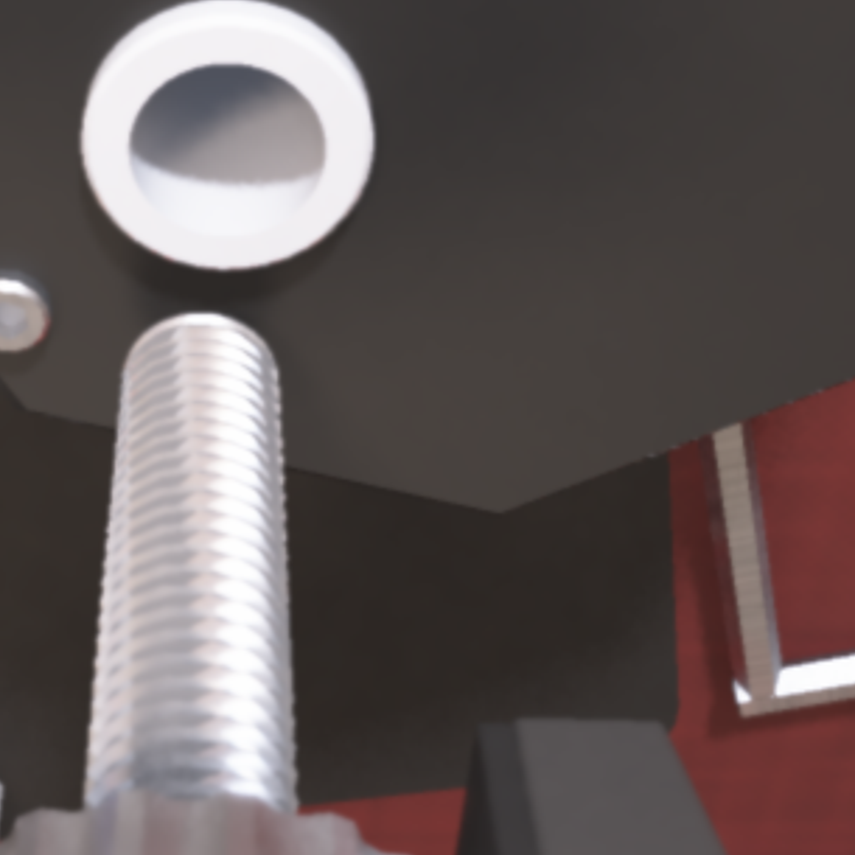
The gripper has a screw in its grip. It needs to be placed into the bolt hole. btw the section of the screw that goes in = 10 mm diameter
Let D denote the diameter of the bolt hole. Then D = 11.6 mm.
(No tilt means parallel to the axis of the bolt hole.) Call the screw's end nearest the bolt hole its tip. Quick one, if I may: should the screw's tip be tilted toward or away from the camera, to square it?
Toward
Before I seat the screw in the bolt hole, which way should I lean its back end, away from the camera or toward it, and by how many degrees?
Away from the camera, by 2.9 degrees.
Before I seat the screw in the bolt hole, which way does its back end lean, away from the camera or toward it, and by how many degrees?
Toward the camera, by 2.9 degrees.
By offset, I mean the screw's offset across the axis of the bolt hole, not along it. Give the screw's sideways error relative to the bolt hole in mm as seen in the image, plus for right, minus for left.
-1.3 mm
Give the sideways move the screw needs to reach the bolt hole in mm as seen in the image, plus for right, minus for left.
+1.3 mm
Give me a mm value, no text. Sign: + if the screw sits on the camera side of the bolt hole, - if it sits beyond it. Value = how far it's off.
-14.9
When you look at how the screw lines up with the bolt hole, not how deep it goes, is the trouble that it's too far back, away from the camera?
Yes
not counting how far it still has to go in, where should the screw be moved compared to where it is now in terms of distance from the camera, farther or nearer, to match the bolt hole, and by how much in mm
nearer, 14.9 mm
